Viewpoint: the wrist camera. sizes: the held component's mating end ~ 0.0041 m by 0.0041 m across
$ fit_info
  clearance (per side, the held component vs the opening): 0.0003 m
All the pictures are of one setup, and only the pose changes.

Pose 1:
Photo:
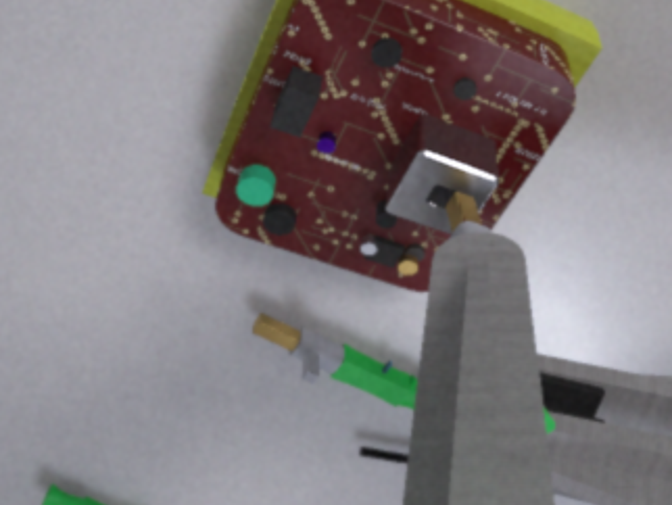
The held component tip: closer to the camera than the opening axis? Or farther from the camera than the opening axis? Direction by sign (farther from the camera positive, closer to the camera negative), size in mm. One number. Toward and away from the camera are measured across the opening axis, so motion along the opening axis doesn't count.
-1
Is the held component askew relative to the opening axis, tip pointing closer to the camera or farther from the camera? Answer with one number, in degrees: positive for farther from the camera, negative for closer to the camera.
+5
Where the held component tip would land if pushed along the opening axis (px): [459, 194]
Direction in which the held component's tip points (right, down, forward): [-0.19, -0.64, 0.74]

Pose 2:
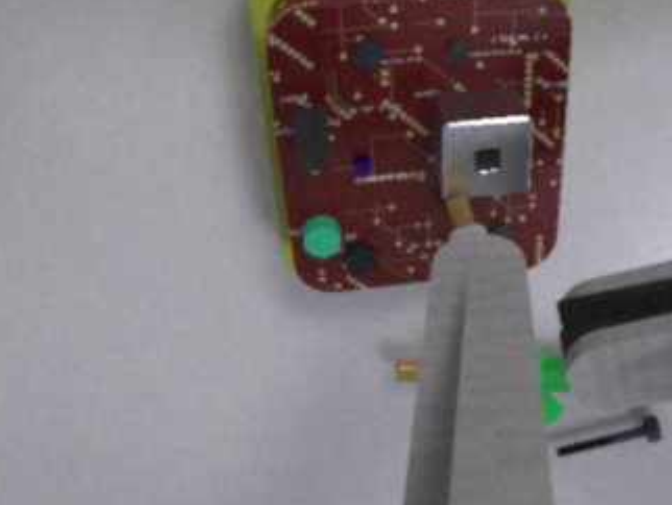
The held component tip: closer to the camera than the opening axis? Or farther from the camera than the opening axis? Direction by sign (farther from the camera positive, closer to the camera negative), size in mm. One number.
+7
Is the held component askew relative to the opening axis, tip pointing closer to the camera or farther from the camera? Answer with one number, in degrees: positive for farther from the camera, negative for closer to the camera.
+1
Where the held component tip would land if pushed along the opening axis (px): [456, 203]
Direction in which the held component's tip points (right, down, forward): [-0.21, -0.62, 0.76]

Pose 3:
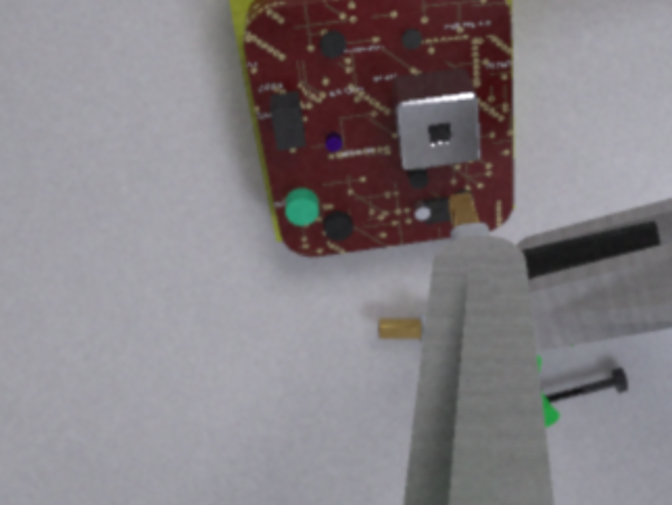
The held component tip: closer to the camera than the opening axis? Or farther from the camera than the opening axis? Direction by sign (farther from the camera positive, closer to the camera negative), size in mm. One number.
0
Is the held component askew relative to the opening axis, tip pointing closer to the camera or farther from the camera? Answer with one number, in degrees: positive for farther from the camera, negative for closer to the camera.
0
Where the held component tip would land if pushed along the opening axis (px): [439, 133]
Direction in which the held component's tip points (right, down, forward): [-0.19, -0.64, 0.74]

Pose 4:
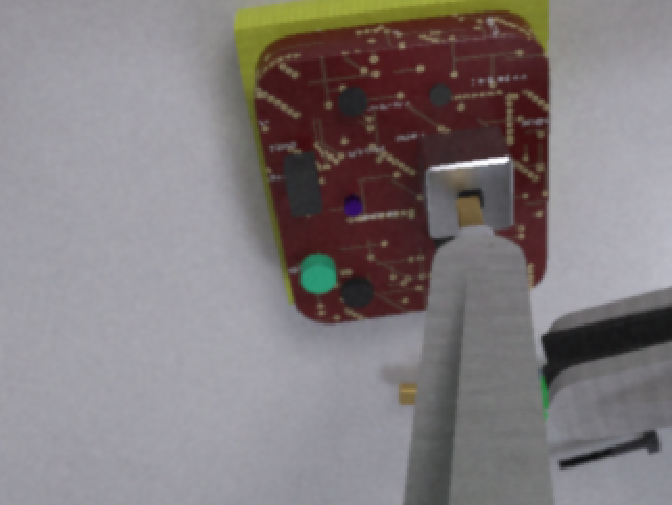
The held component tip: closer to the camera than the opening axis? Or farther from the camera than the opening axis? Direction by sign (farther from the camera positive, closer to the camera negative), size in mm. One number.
-1
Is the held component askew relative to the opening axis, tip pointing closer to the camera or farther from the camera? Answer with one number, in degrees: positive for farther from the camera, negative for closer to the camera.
+3
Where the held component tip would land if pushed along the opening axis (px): [465, 199]
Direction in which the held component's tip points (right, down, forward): [-0.13, -0.62, 0.77]

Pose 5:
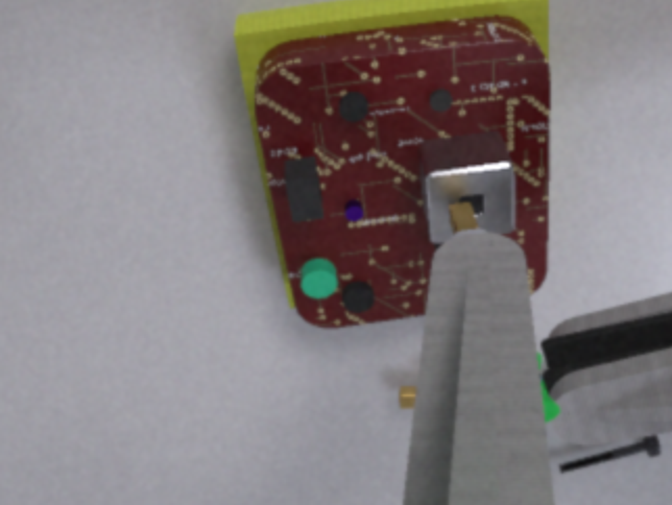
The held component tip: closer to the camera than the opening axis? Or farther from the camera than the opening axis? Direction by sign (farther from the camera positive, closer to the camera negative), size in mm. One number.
-1
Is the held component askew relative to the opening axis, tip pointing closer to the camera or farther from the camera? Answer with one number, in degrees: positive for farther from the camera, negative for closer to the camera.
+4
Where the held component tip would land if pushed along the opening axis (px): [458, 206]
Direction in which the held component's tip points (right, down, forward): [-0.19, -0.59, 0.78]

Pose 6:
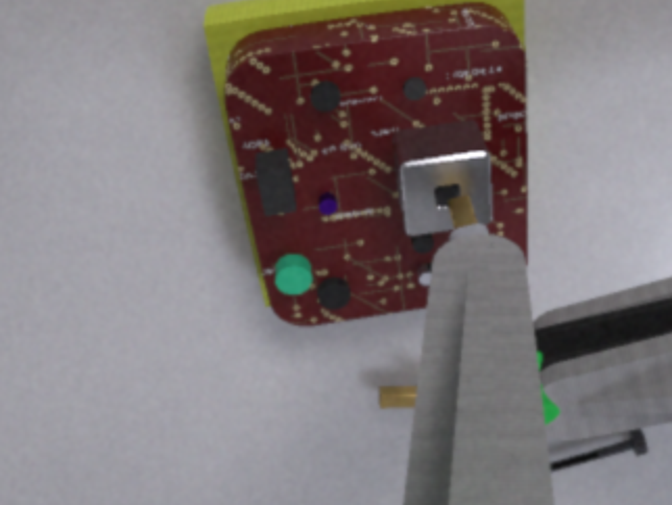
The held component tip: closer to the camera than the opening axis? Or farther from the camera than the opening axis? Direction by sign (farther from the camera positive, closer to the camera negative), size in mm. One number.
+3
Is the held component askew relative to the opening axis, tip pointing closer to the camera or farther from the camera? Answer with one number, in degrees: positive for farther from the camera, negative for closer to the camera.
+1
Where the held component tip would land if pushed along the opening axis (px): [459, 205]
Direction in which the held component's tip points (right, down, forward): [-0.19, -0.63, 0.76]

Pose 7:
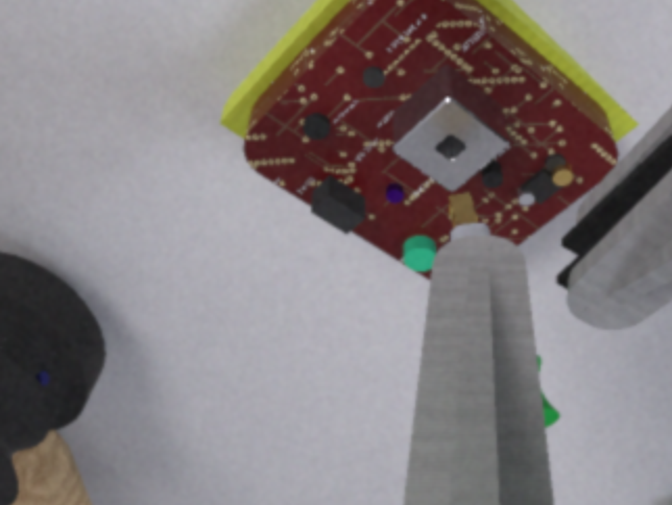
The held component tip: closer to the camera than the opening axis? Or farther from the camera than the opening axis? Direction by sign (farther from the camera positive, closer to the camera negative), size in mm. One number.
+5
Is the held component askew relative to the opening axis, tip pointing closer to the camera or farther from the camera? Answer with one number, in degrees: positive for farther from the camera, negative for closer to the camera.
+4
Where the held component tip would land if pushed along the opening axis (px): [456, 166]
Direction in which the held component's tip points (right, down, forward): [-0.19, -0.64, 0.74]

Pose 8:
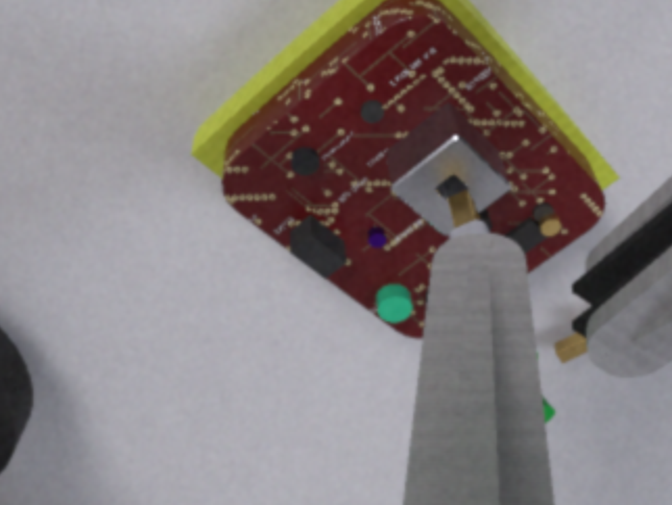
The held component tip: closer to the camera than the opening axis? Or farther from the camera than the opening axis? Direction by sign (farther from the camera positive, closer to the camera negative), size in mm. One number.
+3
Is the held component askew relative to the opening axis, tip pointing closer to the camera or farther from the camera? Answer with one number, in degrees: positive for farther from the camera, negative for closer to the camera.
0
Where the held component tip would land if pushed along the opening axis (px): [461, 200]
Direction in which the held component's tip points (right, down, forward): [-0.17, -0.65, 0.74]
